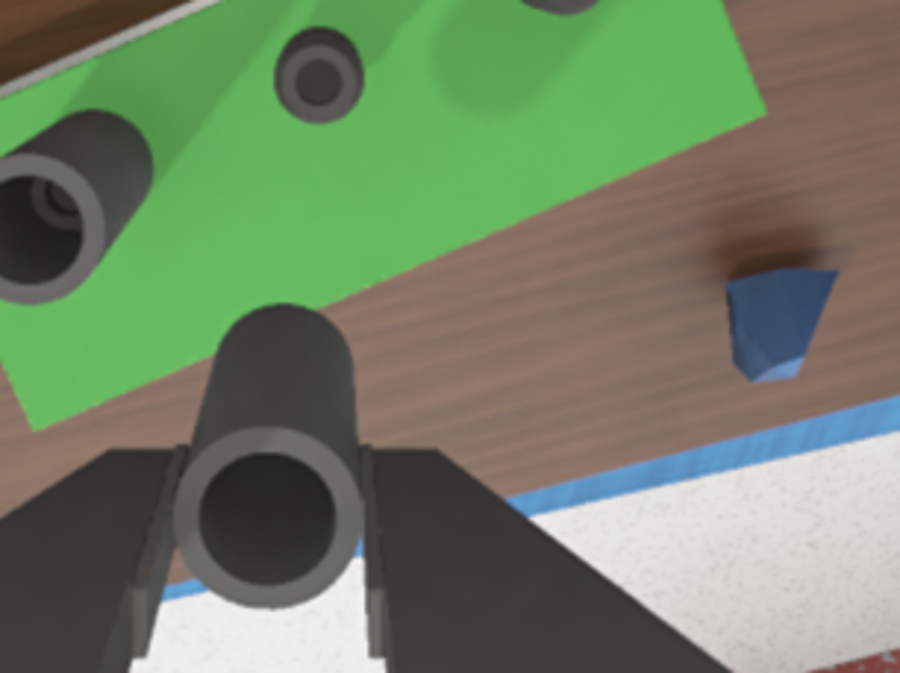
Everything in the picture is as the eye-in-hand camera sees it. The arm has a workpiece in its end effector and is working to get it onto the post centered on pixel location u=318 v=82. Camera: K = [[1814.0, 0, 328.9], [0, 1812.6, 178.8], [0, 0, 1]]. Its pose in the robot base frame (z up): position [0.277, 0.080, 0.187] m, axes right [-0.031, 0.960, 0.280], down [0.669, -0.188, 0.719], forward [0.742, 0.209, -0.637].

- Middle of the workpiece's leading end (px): [283, 371]
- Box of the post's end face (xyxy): [281, 45, 355, 119]
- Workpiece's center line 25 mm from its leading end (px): [276, 432]
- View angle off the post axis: 4°
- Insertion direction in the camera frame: [0.00, -0.13, 0.99]
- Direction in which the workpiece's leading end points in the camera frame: [0.00, -0.13, 0.99]
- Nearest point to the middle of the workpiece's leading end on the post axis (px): [317, 92]
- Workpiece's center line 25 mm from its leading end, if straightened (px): [276, 432]
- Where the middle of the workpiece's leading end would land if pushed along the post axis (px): [286, 343]
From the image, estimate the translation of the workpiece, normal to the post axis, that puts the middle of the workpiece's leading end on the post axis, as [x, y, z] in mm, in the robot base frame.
[-23.1, 8.4, -18.1]
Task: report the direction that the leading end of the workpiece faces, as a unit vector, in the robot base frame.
[0.65, 0.23, -0.72]
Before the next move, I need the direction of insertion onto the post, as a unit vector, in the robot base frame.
[0.65, 0.23, -0.72]
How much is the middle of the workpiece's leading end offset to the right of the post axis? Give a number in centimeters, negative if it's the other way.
-0.37
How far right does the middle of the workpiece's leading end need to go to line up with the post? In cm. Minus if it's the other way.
0.37
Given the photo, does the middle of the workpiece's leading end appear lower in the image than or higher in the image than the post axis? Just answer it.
Lower
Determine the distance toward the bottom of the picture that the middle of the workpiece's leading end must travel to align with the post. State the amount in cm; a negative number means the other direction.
-3.03
